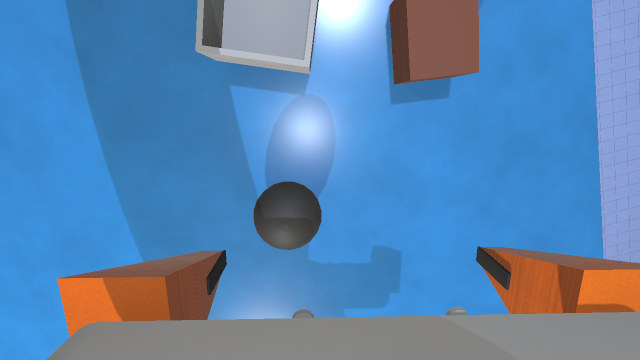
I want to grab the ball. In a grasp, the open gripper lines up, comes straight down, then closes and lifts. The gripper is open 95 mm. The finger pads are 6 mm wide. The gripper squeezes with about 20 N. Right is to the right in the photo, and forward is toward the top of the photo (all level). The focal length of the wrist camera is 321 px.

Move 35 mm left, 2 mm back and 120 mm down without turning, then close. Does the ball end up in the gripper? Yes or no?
No

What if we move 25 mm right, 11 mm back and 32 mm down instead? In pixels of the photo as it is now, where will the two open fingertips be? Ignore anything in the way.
(296, 246) and (491, 243)
